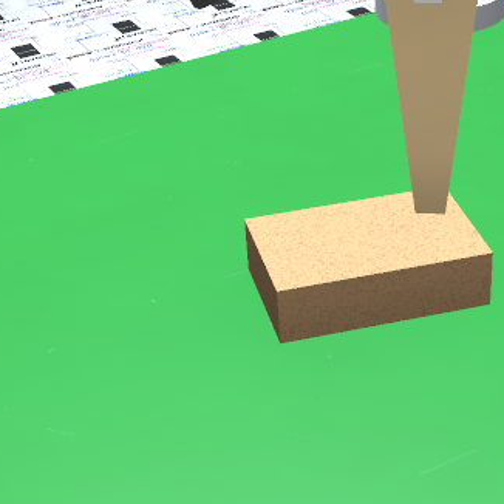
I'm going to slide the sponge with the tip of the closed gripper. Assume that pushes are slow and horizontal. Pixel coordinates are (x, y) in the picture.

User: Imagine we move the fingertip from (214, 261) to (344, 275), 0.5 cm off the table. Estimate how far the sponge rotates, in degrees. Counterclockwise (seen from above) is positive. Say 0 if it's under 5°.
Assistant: 0
